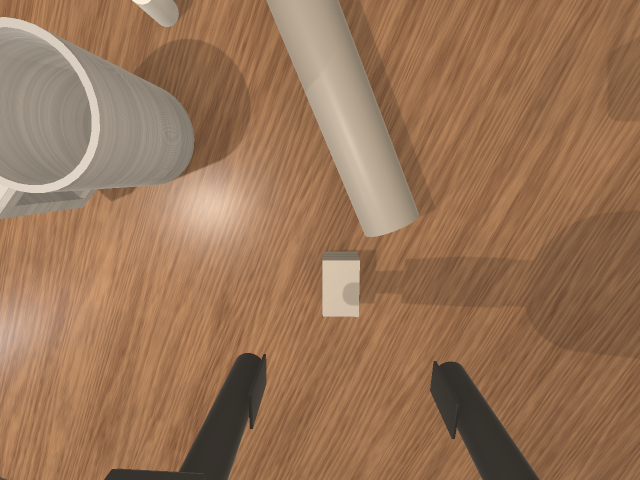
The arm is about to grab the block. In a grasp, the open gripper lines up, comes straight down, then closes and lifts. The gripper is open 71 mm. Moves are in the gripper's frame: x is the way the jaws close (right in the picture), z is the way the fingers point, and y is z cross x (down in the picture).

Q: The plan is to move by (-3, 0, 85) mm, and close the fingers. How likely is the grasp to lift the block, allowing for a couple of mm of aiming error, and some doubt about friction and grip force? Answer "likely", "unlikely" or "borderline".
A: borderline

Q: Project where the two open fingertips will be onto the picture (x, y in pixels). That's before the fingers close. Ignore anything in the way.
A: (287, 292) and (387, 295)
